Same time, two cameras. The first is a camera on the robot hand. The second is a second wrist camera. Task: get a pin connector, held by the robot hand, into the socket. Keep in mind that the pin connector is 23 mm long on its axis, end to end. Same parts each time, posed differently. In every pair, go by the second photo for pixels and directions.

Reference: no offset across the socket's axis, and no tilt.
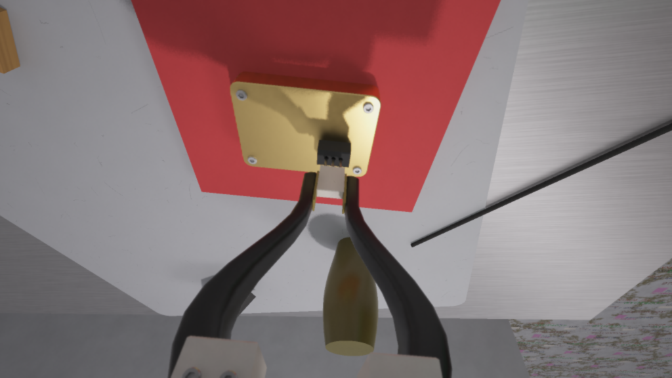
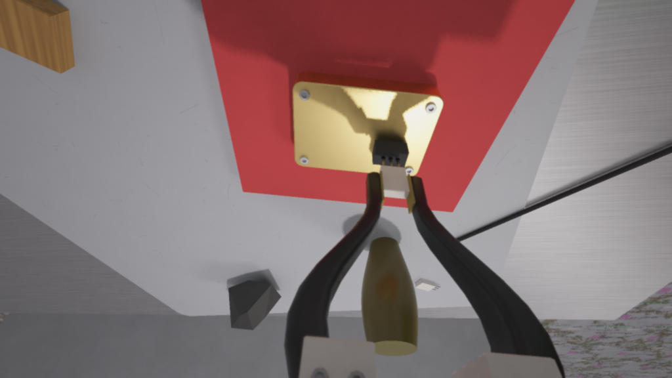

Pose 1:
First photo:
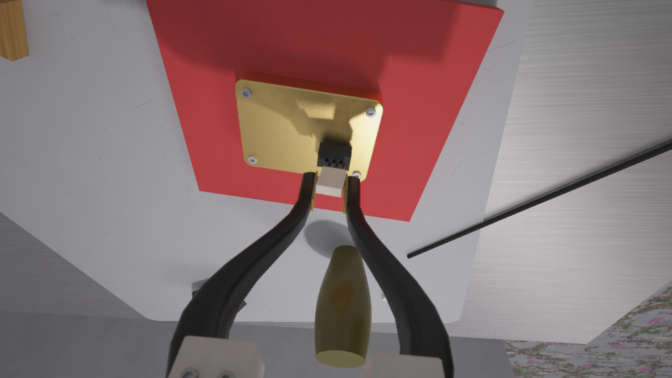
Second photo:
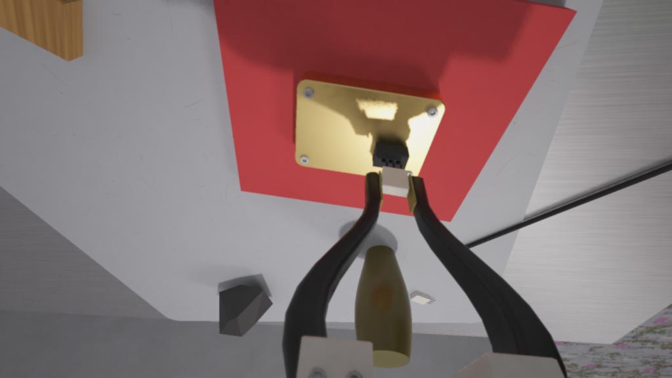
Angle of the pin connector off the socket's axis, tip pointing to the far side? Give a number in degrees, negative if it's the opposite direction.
+8
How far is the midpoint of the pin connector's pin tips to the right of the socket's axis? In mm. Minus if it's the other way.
+1.3
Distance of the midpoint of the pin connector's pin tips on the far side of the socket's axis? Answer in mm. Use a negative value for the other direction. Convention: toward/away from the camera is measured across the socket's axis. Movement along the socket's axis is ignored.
+1.7

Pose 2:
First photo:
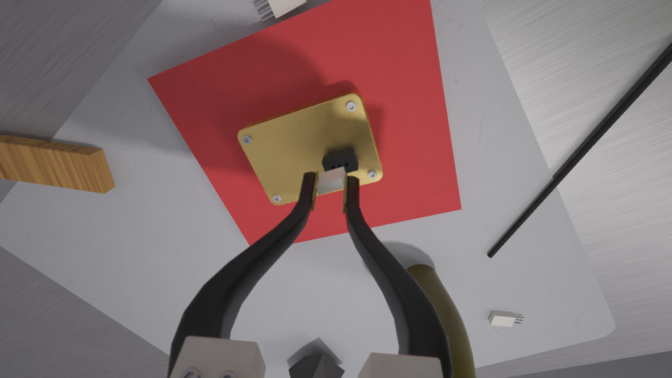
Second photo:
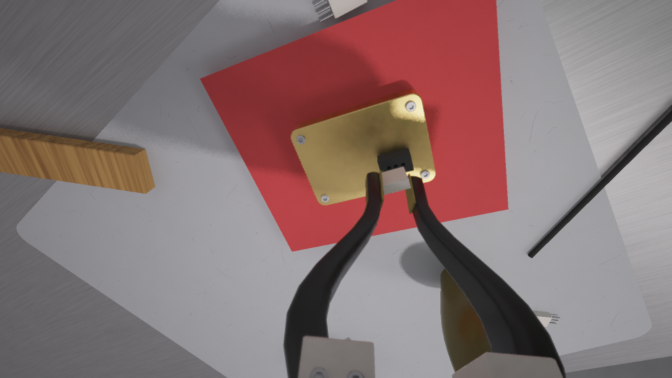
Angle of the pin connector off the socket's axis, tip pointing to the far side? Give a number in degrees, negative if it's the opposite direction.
+7
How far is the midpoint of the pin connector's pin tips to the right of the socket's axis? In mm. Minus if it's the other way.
-2.5
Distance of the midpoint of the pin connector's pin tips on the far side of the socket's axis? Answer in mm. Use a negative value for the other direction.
+0.4

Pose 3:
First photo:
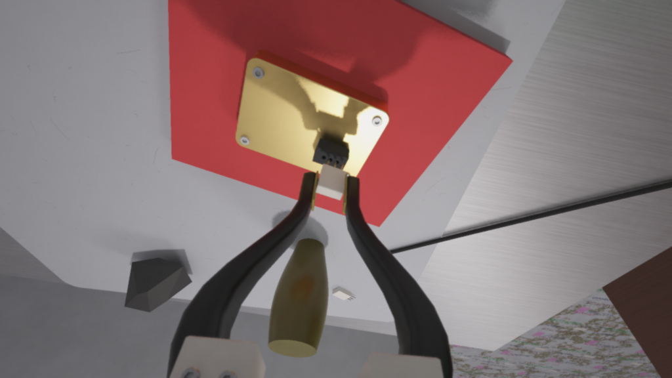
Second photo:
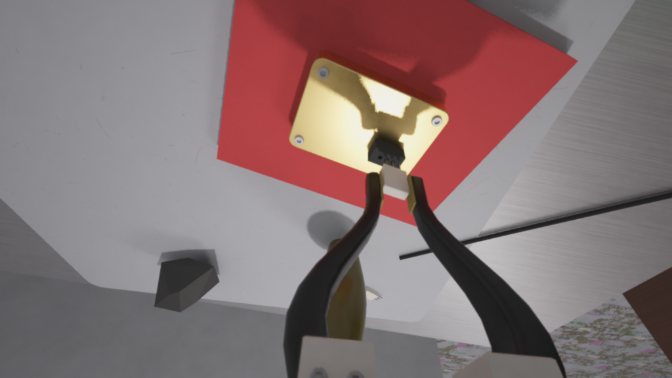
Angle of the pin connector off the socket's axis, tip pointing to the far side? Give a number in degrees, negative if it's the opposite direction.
+3
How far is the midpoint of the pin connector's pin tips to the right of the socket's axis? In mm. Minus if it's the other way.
+2.8

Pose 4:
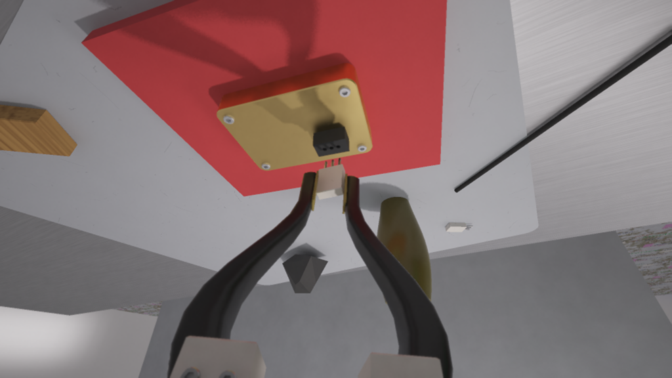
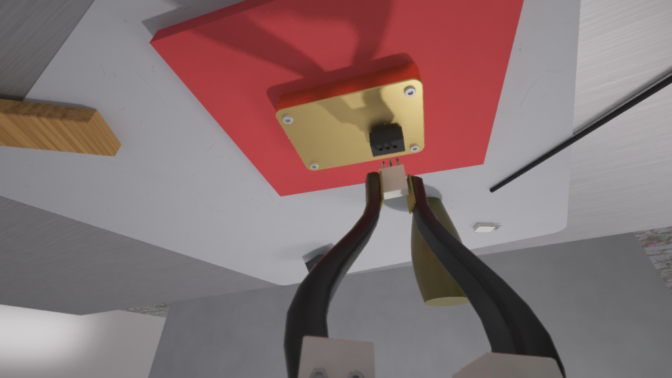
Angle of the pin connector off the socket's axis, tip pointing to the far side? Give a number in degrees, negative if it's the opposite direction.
+14
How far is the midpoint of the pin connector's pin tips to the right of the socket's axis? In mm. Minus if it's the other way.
+0.3
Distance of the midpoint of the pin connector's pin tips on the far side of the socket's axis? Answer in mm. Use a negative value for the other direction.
+2.2

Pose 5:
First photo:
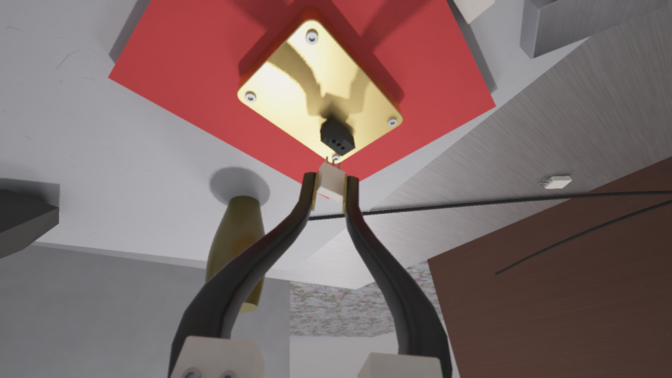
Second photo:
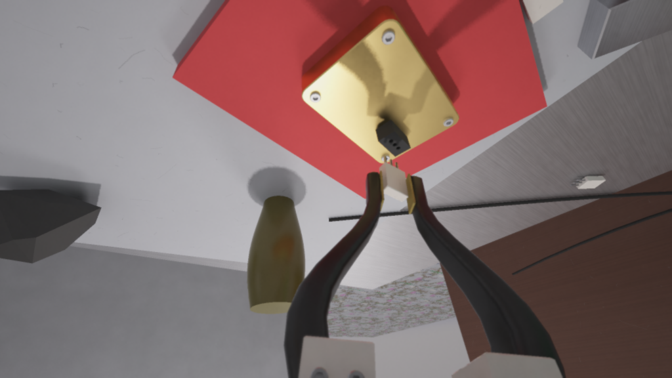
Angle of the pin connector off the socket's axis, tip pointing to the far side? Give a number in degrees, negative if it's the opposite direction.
+12
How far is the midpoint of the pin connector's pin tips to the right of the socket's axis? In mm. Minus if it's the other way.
-3.8
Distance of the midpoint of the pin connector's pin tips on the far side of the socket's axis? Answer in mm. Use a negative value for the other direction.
+1.4
